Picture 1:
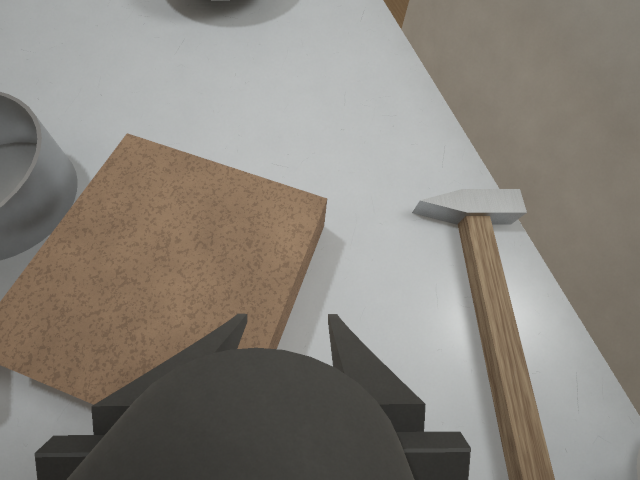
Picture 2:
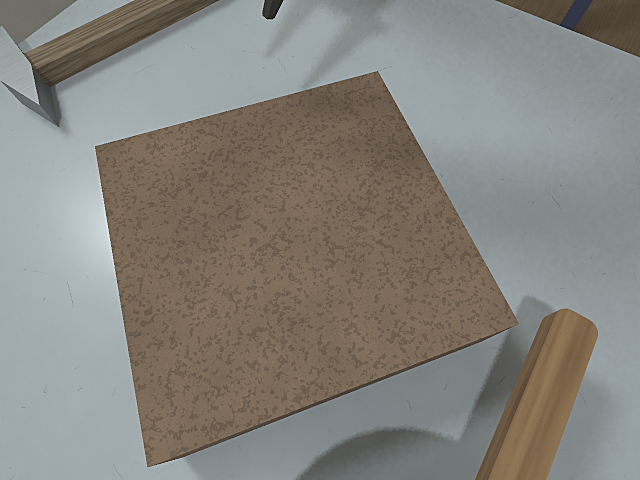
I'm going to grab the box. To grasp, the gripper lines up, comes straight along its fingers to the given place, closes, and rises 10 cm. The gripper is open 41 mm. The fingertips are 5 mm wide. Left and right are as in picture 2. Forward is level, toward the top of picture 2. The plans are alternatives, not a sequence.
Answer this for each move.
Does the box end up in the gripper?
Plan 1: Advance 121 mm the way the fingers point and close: No
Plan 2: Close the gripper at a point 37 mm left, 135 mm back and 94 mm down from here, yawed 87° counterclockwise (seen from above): No
